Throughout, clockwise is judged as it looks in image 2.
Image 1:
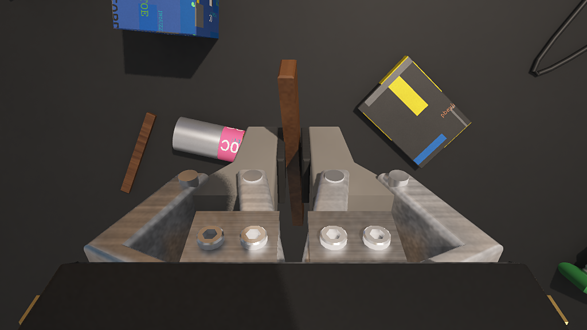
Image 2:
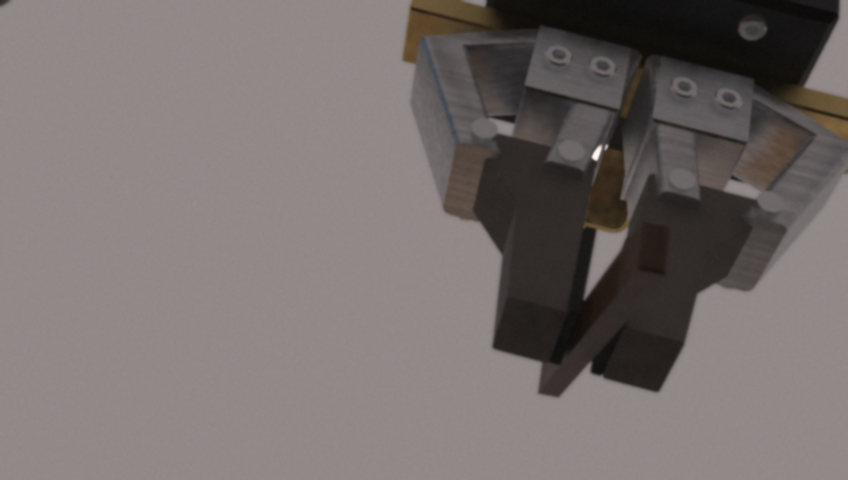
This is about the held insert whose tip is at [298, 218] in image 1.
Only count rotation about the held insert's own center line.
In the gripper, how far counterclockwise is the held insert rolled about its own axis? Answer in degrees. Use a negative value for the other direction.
5
